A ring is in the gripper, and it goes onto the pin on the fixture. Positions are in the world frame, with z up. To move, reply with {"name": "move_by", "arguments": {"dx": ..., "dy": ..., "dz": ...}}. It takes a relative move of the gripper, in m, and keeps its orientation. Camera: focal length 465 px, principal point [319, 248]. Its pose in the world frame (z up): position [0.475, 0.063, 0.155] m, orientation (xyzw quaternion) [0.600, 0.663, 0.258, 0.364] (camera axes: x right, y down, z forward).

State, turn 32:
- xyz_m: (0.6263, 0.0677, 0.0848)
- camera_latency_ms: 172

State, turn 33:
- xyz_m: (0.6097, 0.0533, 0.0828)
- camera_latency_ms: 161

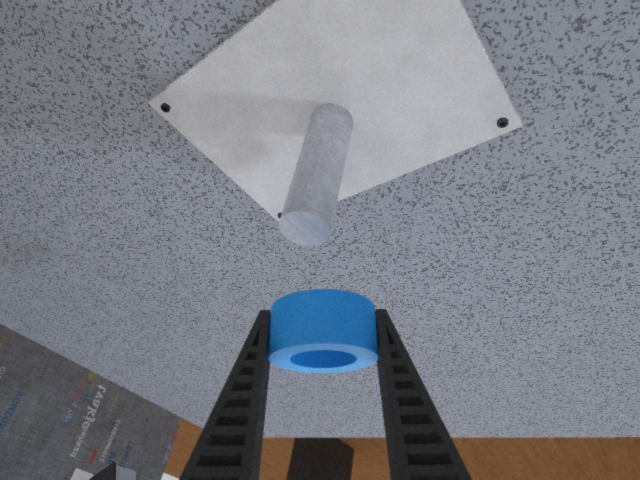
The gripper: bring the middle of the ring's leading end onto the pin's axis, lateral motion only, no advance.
{"name": "move_by", "arguments": {"dx": -0.0146, "dy": -0.0098, "dz": 0.0000}}
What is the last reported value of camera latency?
161 ms
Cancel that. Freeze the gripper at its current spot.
{"name": "move_by", "arguments": {"dx": 0.0000, "dy": 0.0000, "dz": 0.0000}}
